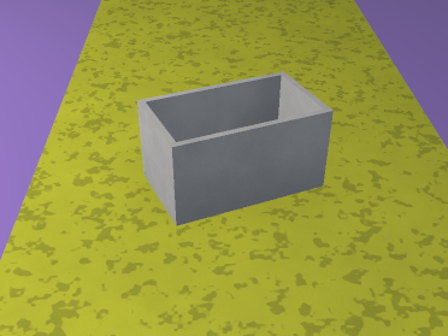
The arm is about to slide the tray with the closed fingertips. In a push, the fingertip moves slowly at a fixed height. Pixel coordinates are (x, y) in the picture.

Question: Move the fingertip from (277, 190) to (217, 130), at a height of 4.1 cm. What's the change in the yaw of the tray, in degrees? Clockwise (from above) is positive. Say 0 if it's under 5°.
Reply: 21
